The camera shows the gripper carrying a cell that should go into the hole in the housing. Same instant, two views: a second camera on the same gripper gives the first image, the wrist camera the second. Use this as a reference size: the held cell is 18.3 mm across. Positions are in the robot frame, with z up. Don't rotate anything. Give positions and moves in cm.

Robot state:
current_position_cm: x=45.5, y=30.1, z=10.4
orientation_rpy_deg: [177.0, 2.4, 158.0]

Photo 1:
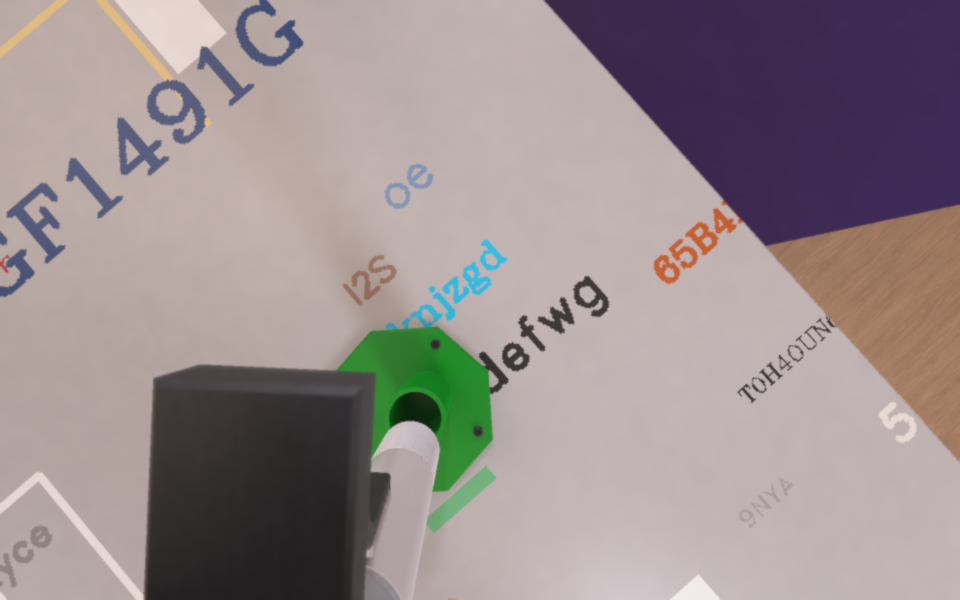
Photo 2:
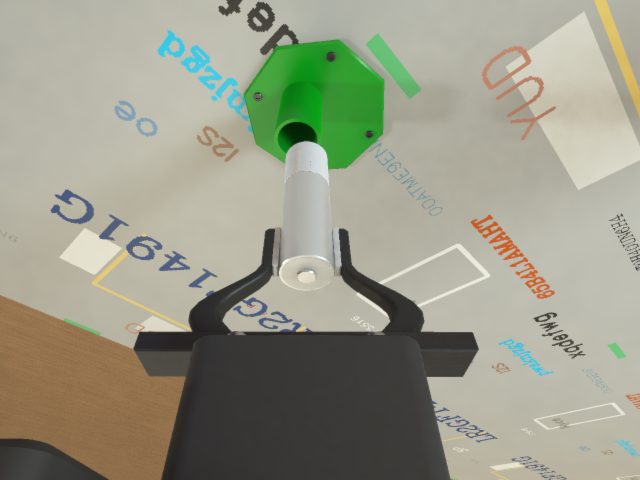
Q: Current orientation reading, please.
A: [177.0, 2.4, 158.0]

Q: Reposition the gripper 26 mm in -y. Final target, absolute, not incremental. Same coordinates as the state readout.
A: x=45.5, y=27.5, z=10.4
